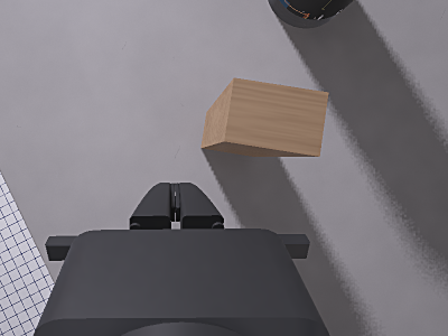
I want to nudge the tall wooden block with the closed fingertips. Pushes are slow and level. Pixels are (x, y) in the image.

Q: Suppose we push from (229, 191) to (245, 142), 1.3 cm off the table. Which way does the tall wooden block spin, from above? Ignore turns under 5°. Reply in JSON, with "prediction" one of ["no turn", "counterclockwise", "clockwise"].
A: {"prediction": "counterclockwise"}
